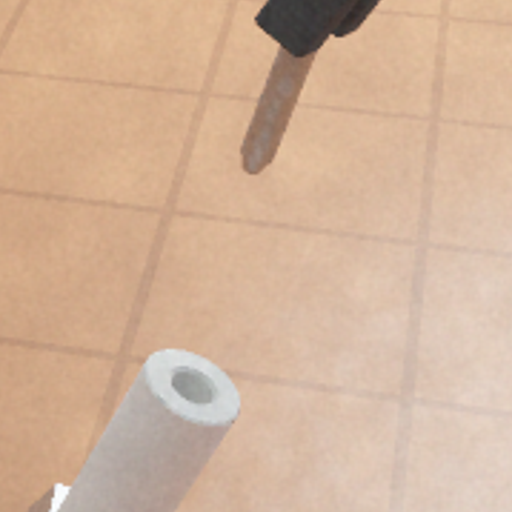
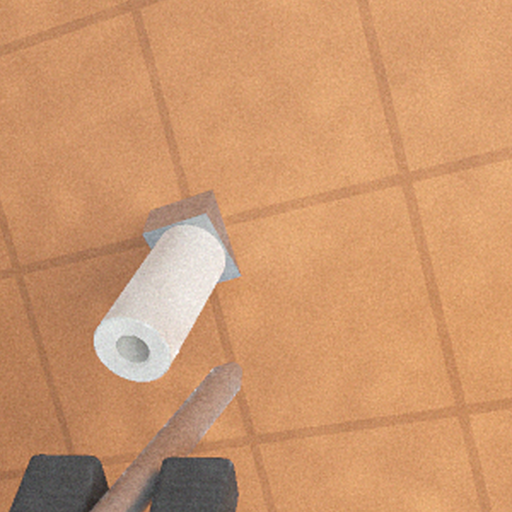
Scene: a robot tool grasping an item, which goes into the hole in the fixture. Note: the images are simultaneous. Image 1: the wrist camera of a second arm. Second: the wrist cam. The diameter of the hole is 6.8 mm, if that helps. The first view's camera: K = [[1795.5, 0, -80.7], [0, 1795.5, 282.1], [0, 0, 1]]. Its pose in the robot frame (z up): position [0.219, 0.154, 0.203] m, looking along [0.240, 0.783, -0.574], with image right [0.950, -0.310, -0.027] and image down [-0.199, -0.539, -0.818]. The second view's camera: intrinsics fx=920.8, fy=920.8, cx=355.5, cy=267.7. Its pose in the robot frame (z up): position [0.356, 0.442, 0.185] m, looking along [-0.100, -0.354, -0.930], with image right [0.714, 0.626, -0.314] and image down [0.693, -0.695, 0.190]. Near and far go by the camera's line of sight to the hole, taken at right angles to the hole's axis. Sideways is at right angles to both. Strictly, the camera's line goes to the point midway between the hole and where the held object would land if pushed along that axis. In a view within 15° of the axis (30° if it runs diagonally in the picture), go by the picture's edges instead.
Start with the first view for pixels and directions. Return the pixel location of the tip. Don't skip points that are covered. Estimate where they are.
(251, 168)

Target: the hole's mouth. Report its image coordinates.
(193, 385)

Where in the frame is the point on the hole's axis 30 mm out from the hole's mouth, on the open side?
(287, 236)

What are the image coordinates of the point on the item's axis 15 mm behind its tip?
(281, 91)

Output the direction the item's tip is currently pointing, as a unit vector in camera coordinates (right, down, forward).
[-0.18, 0.73, 0.66]

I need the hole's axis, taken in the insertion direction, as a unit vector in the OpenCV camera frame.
[-0.34, 0.72, 0.60]

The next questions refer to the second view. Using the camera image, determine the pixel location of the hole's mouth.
(131, 351)

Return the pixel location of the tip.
(234, 369)

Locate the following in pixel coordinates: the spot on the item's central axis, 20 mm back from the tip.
(175, 441)

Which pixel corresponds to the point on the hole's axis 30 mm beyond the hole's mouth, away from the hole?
(62, 460)

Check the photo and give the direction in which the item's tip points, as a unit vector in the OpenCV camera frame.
[0.31, -0.42, 0.85]

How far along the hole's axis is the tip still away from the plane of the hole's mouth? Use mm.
19.6 mm

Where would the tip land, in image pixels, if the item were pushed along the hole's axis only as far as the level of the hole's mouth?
(265, 301)

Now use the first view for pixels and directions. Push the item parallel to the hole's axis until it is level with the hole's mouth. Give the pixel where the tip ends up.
(196, 261)

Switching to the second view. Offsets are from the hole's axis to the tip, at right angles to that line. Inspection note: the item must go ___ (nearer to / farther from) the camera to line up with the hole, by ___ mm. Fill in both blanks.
Farther from, 26.2 mm

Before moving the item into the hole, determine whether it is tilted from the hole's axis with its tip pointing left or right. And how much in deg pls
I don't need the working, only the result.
10° right

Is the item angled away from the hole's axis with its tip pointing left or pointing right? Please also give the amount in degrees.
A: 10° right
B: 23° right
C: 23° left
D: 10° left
A

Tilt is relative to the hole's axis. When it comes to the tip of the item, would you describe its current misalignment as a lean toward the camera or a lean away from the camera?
Away

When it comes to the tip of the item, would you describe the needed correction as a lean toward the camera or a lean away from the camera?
Toward

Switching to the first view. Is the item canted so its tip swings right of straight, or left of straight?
Right

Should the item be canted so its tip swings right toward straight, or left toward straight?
Left

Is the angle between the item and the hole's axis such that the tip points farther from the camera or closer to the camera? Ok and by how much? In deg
7° farther
